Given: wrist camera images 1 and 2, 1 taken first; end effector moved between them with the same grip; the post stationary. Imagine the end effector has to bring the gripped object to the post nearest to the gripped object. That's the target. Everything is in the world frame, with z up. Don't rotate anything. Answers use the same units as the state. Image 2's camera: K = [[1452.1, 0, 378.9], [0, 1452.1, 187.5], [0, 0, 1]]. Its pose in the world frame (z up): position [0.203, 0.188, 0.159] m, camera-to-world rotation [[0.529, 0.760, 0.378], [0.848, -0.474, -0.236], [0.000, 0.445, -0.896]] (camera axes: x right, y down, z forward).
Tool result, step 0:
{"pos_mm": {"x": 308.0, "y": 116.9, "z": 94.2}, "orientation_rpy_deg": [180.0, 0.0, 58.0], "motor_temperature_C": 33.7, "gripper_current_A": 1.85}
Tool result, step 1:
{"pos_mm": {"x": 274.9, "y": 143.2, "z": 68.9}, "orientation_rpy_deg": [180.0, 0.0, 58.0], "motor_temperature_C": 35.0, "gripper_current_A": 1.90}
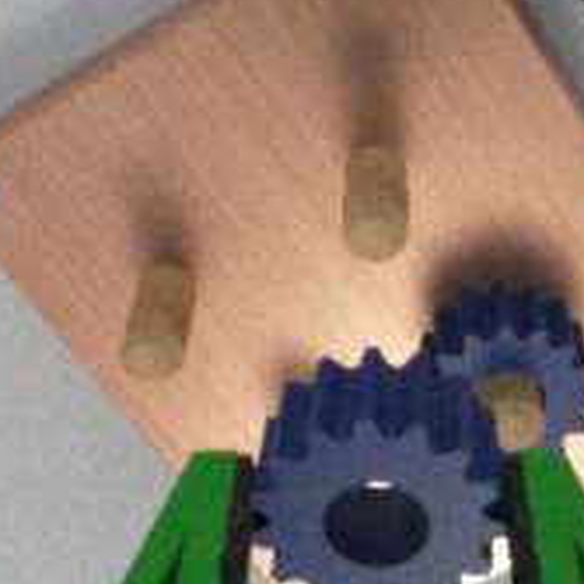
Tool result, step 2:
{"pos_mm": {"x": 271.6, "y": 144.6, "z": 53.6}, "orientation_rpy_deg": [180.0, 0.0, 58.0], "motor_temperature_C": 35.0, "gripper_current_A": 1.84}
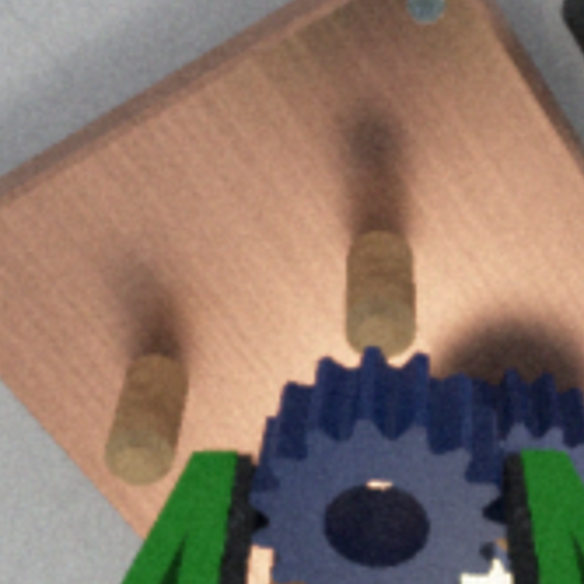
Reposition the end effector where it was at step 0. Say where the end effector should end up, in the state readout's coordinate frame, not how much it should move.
{"x": 308.0, "y": 116.9, "z": 94.2}
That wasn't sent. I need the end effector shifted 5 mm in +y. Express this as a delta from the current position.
{"x": 0.0, "y": 5.0, "z": 0.0}
